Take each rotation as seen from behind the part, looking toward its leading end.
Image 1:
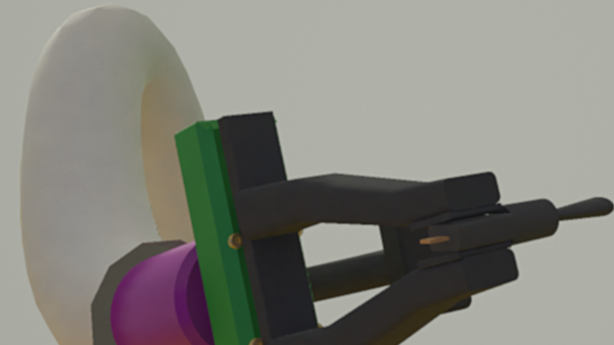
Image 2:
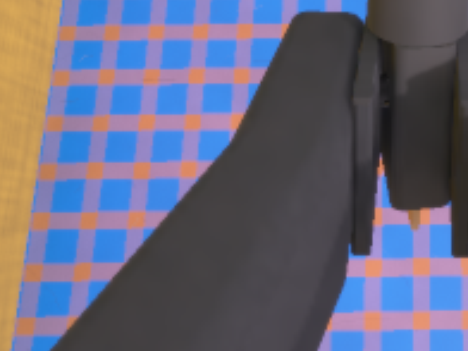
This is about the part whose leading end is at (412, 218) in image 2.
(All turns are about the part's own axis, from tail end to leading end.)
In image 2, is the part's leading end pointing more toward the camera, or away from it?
away
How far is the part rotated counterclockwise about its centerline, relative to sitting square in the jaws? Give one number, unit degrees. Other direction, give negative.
9
